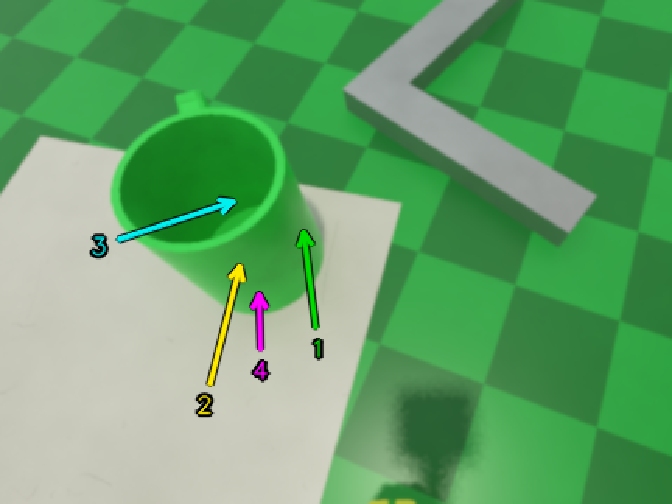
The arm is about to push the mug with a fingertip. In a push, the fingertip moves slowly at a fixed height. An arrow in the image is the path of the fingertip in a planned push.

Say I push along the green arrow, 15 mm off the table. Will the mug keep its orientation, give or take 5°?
No.
